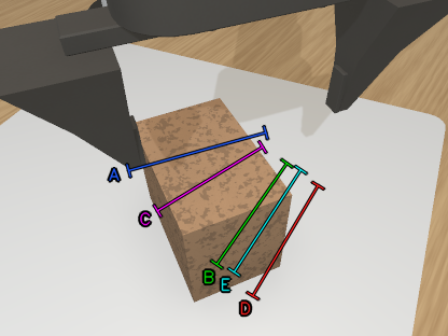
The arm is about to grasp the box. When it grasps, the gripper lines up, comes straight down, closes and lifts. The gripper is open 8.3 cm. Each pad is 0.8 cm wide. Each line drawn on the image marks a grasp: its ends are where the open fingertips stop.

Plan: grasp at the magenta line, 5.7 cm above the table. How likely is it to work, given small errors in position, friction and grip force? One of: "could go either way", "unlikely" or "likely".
likely
